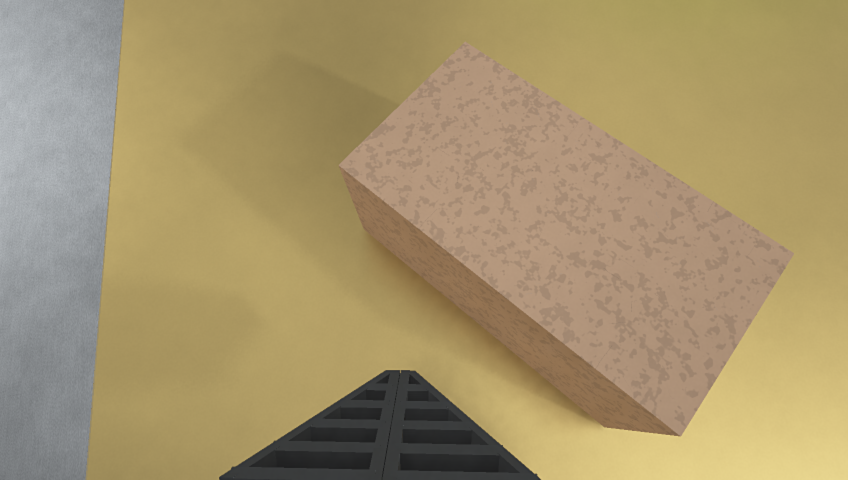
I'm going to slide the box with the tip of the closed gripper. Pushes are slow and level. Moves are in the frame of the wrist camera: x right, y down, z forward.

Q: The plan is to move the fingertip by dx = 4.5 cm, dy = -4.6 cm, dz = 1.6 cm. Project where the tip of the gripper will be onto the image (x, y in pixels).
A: [537, 232]

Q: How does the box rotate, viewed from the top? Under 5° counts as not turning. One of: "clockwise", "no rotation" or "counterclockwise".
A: no rotation

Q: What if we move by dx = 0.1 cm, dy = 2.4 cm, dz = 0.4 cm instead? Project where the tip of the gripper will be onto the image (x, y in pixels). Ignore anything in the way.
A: [404, 455]

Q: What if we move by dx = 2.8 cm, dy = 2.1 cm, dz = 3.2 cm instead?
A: [481, 414]

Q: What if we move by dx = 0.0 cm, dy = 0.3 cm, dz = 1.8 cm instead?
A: [403, 375]

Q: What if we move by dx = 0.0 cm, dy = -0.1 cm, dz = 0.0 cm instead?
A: [400, 379]

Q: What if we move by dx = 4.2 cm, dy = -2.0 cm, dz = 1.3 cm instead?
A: [530, 311]

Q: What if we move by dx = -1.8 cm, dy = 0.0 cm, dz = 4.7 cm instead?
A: [361, 347]

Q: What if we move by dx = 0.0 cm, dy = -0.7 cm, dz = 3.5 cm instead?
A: [405, 335]
